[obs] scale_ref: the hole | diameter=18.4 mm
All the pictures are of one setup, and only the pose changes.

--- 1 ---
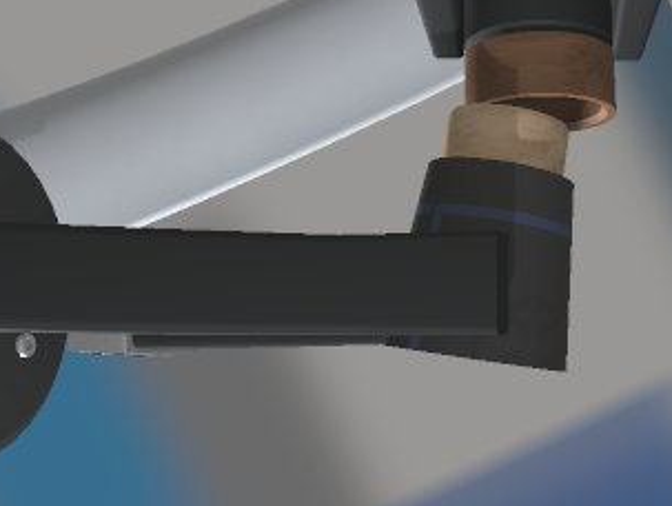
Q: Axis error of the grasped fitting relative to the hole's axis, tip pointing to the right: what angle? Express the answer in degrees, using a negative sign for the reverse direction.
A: +9
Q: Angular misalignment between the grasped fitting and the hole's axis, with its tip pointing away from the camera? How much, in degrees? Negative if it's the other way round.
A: -1
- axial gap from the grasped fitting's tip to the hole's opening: 1.5 mm

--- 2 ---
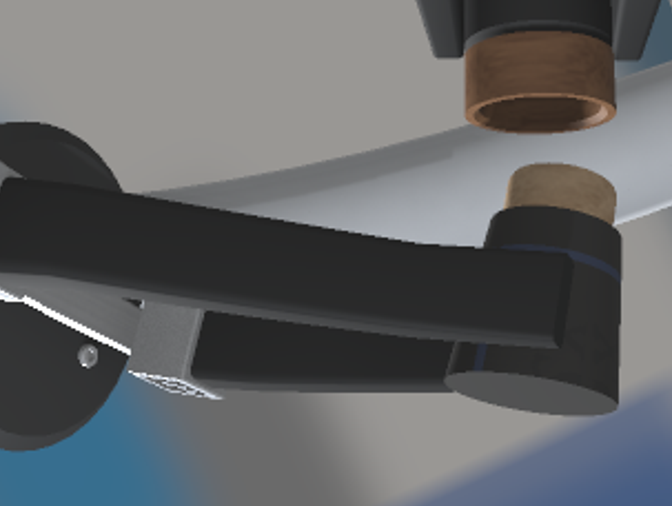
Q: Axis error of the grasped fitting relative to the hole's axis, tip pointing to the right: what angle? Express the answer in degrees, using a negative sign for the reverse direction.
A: +10
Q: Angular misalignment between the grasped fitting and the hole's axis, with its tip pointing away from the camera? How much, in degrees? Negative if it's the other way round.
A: +13
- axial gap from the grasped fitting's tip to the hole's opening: 8.0 mm

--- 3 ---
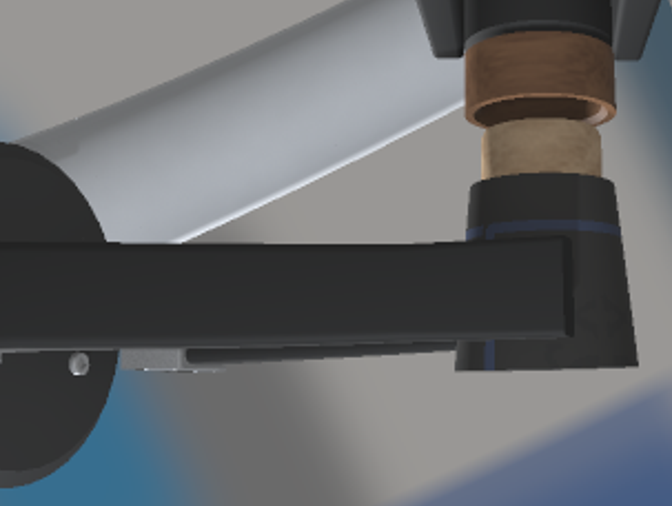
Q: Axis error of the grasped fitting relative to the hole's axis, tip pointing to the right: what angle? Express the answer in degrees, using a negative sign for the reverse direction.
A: 0
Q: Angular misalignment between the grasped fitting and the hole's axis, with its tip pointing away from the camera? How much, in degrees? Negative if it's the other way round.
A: 0
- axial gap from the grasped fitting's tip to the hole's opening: 2.8 mm

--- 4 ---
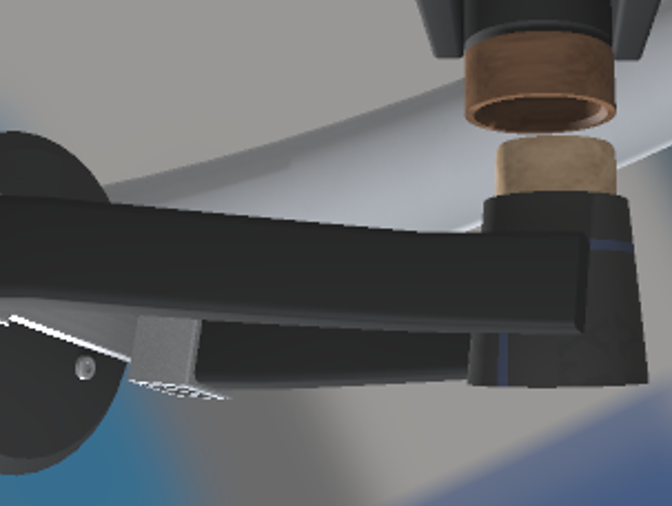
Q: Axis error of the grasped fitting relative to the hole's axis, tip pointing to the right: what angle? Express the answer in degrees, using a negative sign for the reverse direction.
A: +1
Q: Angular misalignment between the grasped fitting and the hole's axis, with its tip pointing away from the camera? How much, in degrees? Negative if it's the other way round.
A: -2
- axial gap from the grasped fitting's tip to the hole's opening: 4.9 mm

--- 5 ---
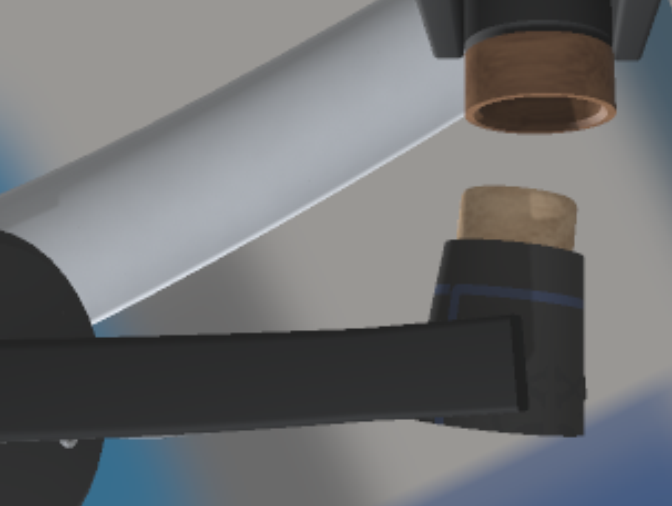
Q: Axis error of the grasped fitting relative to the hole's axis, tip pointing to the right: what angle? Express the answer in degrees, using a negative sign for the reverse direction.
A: +7
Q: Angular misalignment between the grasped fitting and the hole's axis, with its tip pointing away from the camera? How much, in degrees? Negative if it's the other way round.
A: 0
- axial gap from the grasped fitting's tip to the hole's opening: 11.4 mm

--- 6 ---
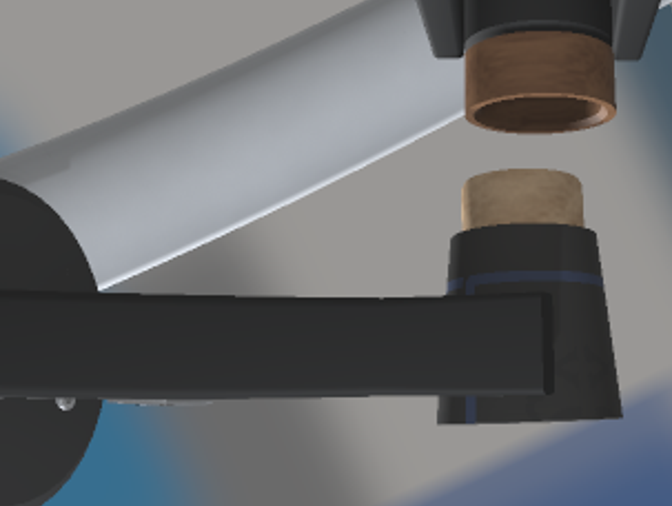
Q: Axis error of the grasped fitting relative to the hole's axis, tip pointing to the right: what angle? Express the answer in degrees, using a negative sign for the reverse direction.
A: -1
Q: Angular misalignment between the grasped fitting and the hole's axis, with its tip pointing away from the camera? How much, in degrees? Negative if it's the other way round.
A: +3
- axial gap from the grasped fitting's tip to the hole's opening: 10.3 mm

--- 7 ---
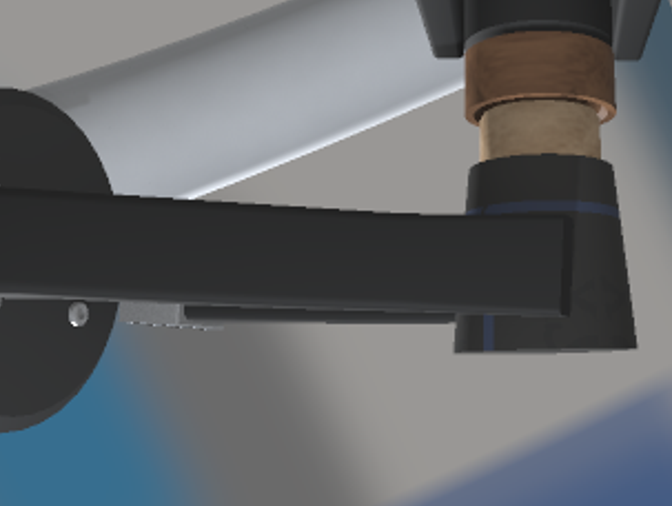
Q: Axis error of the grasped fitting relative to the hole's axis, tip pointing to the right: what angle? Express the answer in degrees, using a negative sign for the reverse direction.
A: 0
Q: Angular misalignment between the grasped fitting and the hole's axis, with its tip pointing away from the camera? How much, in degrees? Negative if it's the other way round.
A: 0
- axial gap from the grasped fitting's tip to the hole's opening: 0.2 mm

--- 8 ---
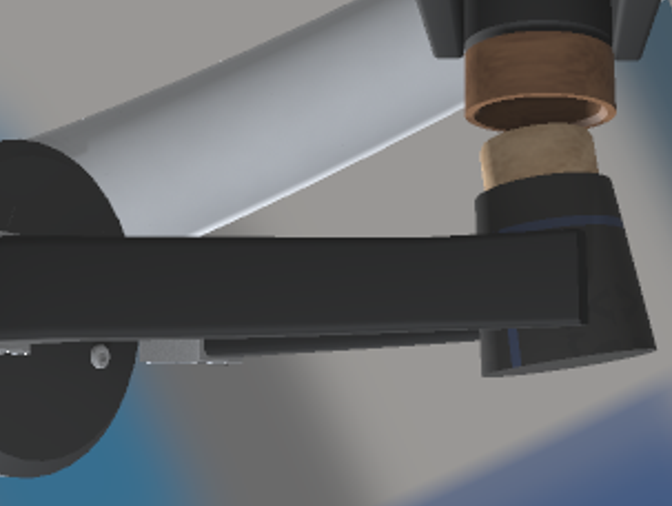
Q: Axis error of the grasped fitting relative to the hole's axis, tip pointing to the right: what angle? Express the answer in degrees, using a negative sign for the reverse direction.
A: -7
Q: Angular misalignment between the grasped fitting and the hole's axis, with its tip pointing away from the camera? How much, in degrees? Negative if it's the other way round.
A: +3
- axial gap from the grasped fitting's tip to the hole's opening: 2.3 mm
